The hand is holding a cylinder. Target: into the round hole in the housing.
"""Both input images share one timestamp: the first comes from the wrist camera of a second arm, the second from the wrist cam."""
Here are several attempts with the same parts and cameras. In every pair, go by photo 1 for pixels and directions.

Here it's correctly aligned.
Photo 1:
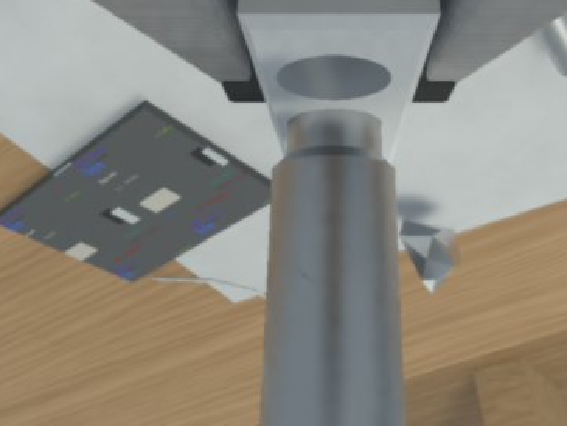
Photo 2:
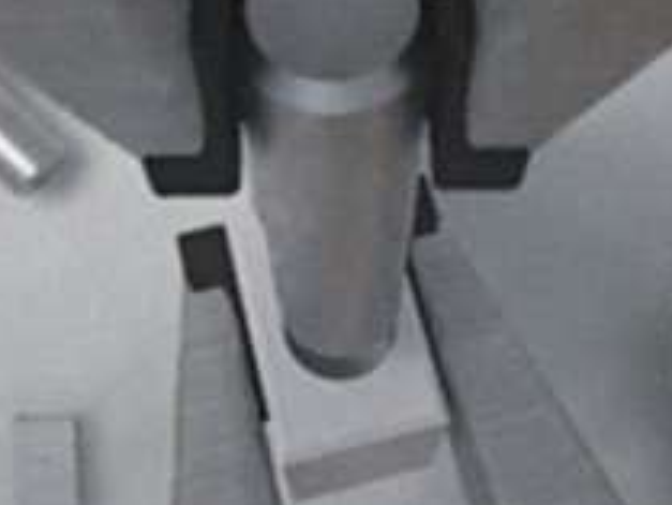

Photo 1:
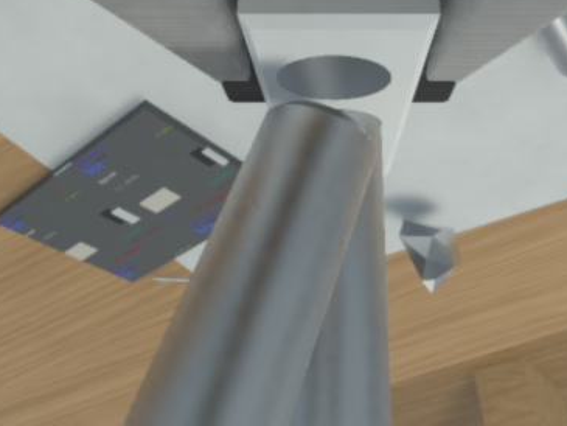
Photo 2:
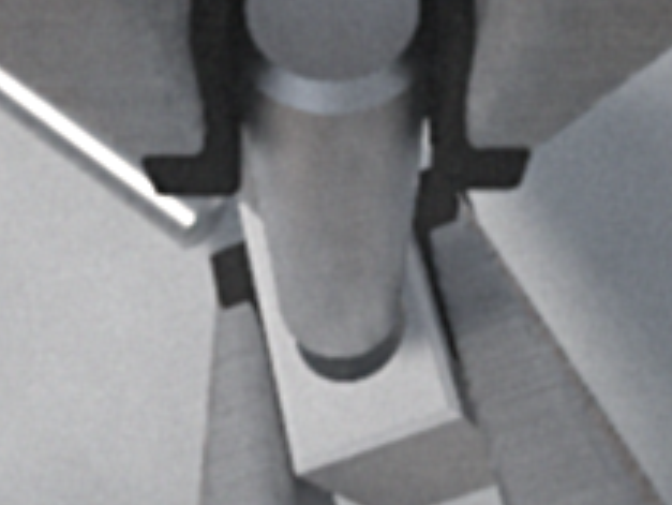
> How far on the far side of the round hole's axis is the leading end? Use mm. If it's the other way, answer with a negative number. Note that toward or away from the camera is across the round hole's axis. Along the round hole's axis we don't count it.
+1.0
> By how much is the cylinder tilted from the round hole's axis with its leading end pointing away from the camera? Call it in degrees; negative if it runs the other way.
+7.8
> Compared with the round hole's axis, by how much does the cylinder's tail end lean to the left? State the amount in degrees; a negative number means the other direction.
+19.1
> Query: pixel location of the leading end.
(324, 126)

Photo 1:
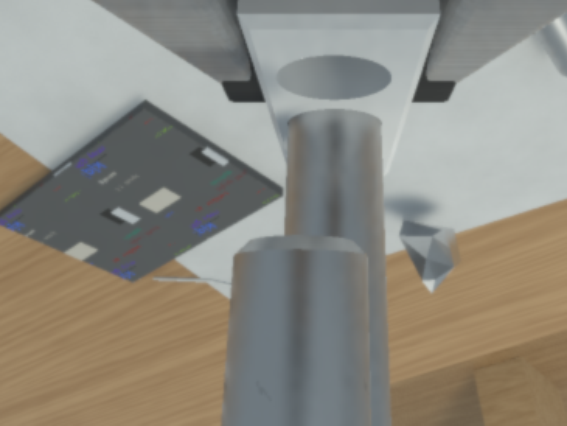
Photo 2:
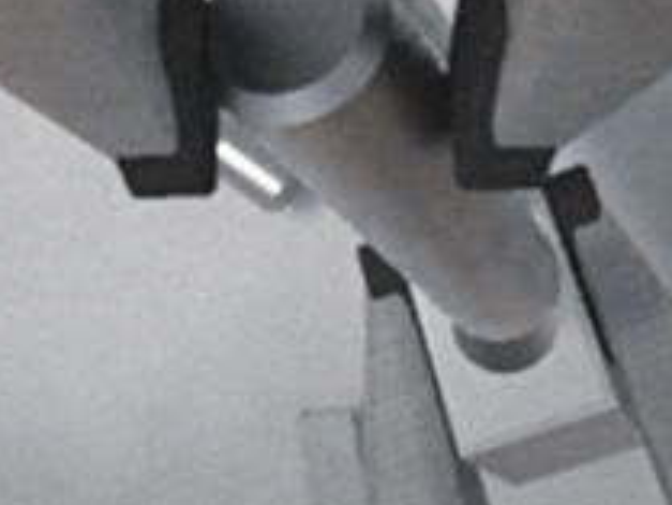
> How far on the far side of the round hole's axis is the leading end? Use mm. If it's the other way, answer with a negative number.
-1.9
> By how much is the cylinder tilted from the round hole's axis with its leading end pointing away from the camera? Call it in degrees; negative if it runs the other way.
0.0
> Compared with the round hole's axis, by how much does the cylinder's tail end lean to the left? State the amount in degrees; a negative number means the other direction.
0.0
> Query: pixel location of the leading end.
(301, 242)

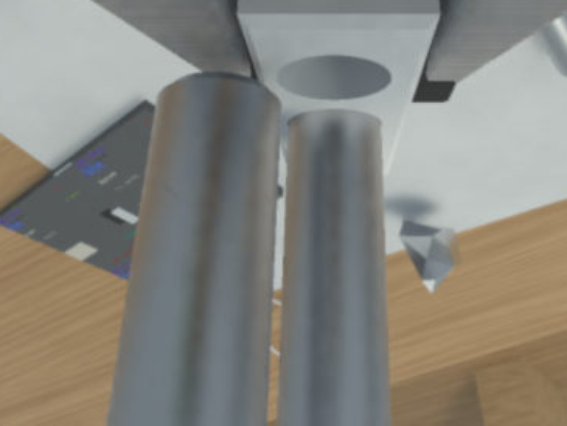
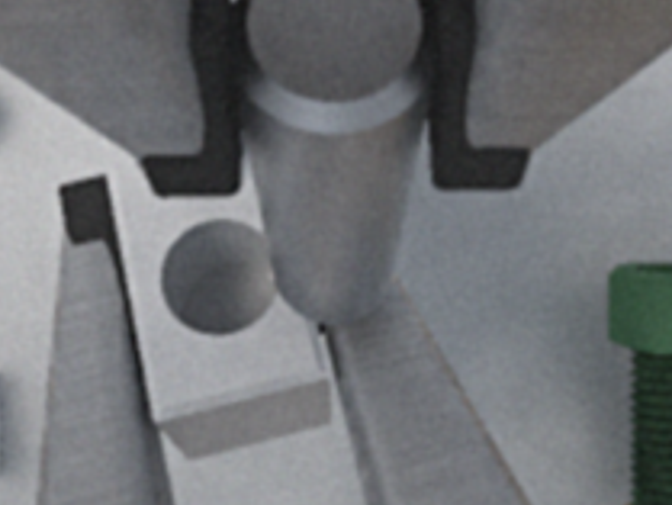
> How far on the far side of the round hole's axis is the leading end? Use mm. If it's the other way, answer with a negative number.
-2.1
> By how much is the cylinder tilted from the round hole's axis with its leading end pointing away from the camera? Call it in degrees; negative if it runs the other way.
+2.8
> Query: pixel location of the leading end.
(221, 92)

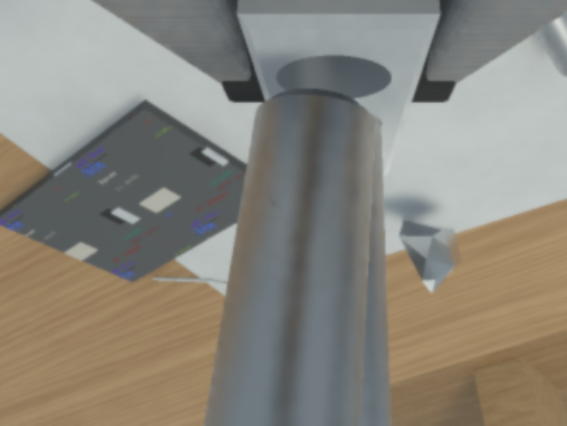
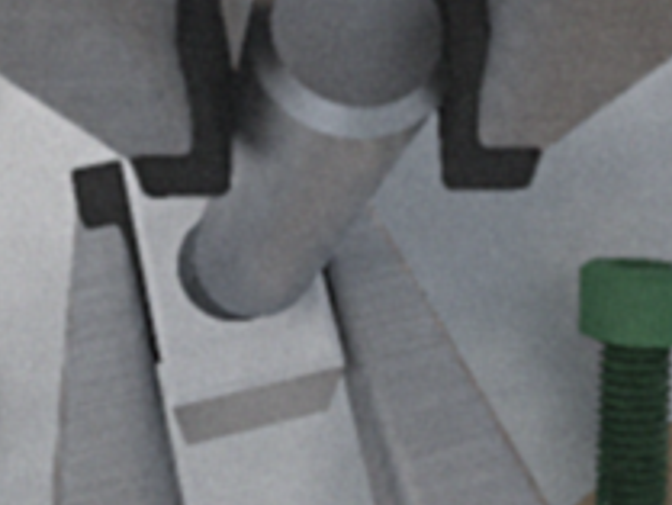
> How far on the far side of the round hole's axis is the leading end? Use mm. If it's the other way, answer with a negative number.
-1.6
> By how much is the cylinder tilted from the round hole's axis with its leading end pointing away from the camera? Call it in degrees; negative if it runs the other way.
+4.2
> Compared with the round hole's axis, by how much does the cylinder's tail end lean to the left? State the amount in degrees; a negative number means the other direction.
+4.8
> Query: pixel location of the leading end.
(317, 109)
